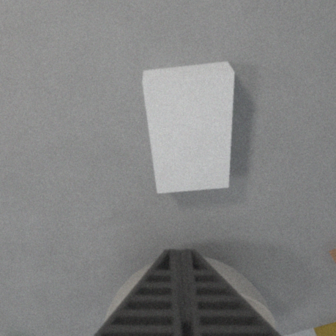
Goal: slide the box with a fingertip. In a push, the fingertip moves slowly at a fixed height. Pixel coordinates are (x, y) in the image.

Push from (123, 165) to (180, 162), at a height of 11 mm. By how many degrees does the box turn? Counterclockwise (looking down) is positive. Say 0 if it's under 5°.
29

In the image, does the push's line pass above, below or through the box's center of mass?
Below it

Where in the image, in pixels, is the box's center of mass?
(189, 133)

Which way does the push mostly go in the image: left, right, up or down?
right
